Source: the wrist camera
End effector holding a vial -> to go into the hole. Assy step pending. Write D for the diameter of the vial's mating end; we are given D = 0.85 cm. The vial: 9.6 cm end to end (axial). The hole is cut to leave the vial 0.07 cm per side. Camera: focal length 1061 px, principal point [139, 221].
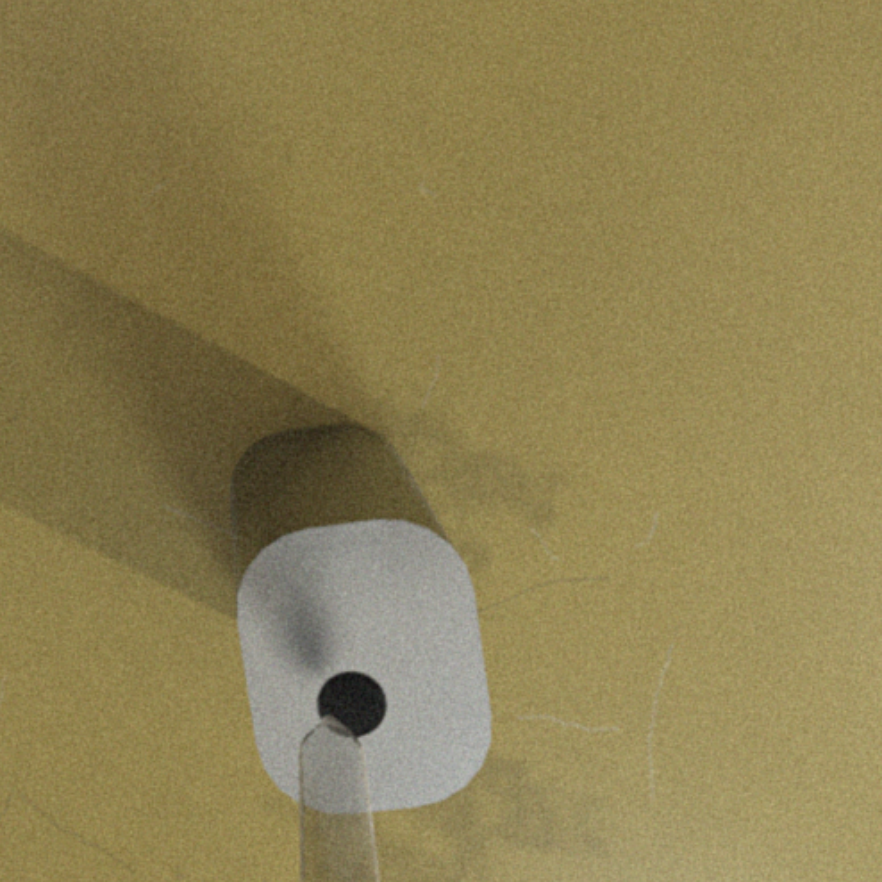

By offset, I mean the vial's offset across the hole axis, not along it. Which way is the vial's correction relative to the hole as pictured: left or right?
Right
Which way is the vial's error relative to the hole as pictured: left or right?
Left
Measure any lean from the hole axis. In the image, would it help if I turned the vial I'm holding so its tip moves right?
No
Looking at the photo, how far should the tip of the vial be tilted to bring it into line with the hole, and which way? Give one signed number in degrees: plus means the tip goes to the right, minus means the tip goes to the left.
-4°
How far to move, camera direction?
2 mm away from the camera.
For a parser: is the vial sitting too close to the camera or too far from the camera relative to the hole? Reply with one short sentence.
It is too close to the camera.
